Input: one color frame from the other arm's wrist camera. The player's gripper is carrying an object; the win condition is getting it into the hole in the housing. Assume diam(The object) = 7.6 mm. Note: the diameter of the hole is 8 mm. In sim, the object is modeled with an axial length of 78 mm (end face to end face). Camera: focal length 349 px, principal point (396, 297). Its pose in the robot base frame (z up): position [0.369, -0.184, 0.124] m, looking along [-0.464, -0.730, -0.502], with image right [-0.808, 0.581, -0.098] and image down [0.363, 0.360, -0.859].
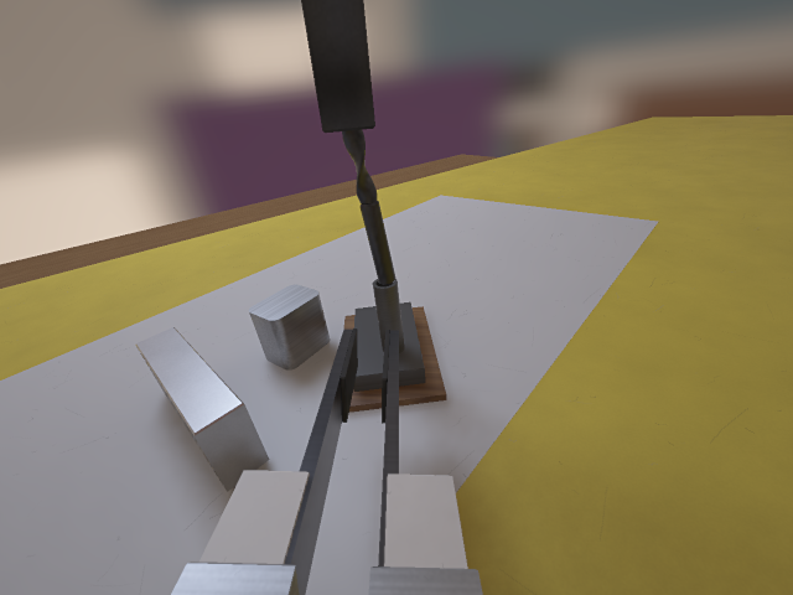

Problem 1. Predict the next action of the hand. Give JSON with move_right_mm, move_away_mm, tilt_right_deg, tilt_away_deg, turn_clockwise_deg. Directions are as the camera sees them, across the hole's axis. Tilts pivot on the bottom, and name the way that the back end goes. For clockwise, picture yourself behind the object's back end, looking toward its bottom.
{"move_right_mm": -1.2, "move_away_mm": 6.2, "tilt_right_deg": 5, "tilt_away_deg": 0, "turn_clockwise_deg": 0}
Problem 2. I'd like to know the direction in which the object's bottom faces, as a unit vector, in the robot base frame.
[-0.08, 0.05, -1.00]
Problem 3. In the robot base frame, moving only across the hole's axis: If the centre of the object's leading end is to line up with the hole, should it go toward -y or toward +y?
-y
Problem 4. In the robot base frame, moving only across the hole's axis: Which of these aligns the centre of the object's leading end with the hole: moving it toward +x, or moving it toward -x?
-x
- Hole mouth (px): (384, 282)
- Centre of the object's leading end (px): (387, 281)
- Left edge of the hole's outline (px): (376, 283)
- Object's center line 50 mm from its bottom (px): (359, 161)
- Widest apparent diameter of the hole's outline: 17 px
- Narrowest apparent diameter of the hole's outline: 8 px
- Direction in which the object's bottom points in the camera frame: [0.19, 0.84, 0.50]
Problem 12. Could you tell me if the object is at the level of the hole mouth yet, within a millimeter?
No
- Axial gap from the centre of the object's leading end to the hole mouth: 4 mm
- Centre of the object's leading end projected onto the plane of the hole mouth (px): (388, 288)
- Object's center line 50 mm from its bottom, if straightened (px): (372, 159)
